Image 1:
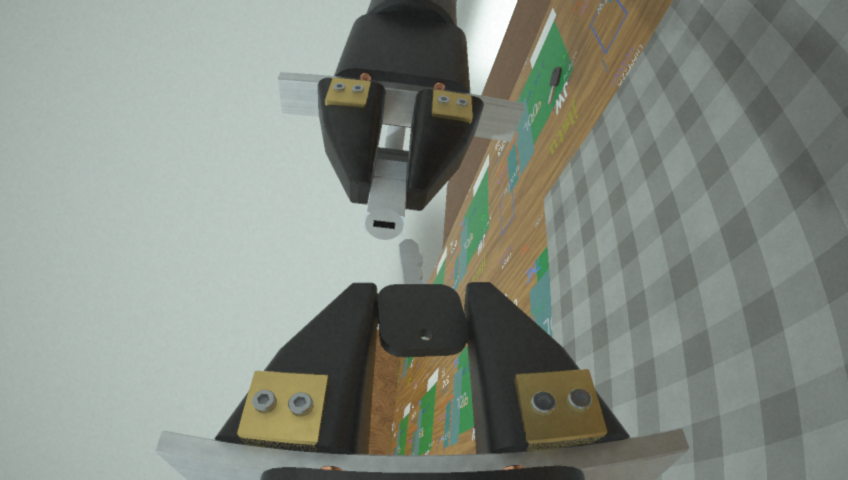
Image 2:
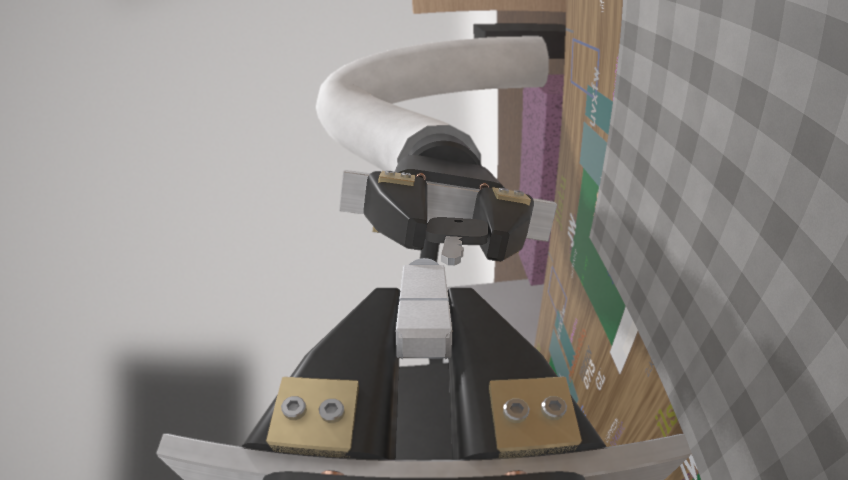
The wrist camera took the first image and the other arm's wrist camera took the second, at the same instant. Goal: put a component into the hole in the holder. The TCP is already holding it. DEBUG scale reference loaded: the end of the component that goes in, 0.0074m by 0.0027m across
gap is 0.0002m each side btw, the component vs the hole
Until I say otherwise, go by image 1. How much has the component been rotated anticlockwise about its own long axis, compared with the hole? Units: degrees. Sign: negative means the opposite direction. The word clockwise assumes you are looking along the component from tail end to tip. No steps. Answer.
1

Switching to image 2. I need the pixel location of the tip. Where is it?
[451, 261]

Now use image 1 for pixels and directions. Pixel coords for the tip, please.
[408, 241]

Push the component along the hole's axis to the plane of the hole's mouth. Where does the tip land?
[408, 237]

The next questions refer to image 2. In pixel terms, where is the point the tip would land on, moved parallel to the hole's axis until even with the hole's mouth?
[451, 264]

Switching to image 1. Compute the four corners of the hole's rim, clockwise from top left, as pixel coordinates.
[373, 219], [395, 222], [394, 229], [372, 226]

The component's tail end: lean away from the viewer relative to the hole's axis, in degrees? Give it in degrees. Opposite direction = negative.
0

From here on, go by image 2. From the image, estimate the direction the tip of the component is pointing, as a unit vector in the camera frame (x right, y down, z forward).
[-0.13, 0.32, -0.94]

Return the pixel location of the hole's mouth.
[424, 277]

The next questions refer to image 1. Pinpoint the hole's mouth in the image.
[384, 224]

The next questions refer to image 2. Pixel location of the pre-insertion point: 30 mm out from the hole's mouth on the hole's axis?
[424, 246]

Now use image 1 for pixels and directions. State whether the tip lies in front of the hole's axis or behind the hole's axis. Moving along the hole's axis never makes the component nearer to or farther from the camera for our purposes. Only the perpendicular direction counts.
Behind

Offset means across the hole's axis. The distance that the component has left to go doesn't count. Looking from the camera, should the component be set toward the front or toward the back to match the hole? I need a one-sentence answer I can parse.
It should be set toward the front.

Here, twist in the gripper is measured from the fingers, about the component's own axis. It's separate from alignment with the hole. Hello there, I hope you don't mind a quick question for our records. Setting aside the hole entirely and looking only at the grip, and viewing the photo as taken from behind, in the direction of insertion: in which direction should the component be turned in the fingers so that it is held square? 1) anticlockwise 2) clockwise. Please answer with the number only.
1

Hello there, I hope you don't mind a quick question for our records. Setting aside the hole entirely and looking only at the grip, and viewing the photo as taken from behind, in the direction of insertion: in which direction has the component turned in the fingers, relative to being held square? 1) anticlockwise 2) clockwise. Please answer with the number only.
2

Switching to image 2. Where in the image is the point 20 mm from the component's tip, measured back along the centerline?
[455, 242]

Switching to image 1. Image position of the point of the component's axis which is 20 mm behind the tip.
[415, 281]

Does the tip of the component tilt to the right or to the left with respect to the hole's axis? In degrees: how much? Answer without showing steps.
7 degrees left

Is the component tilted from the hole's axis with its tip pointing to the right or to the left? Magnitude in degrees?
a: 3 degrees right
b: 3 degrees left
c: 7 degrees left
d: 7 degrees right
c
